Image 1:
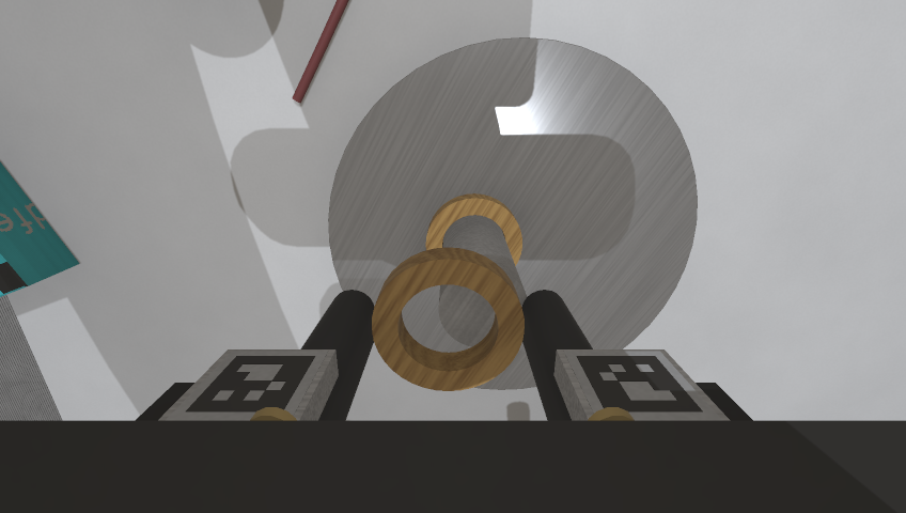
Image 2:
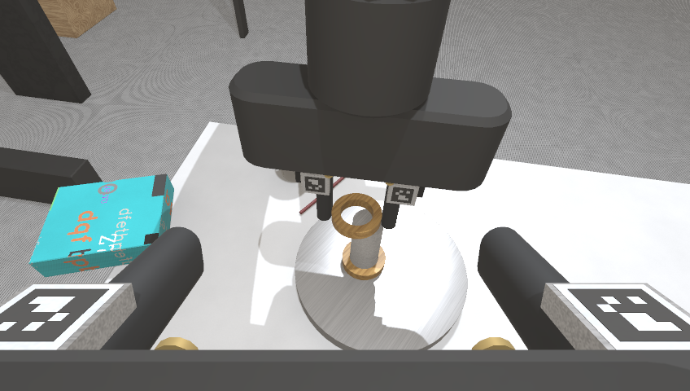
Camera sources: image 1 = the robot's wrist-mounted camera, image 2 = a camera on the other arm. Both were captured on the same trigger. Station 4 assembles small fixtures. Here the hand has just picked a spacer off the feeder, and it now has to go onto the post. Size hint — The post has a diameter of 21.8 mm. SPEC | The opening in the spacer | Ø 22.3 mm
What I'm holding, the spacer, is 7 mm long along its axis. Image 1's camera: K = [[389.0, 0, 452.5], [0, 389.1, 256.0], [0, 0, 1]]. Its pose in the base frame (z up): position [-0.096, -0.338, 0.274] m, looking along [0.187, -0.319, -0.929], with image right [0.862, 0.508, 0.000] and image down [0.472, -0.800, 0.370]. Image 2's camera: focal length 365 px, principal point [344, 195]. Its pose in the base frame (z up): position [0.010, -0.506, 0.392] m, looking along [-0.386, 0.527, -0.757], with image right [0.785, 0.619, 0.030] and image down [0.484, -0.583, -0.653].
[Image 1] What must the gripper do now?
Shift the spacer 0.85 cm right. Then push it straight on.
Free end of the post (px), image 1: [483, 310]
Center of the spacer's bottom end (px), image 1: [448, 313]
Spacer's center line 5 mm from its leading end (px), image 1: [448, 324]
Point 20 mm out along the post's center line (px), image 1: [491, 361]
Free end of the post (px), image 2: [368, 221]
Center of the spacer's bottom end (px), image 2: [356, 218]
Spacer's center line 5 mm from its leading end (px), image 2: [356, 214]
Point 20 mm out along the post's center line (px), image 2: [370, 202]
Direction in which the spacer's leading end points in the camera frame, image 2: [-0.03, 0.65, 0.76]
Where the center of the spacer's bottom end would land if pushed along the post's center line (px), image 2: [356, 219]
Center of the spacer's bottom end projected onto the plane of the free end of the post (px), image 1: [448, 310]
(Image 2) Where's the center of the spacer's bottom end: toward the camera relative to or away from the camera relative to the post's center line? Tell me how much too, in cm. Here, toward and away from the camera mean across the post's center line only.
0.00 cm
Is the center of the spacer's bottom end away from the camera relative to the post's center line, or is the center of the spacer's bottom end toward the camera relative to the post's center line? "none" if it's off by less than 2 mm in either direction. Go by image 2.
none
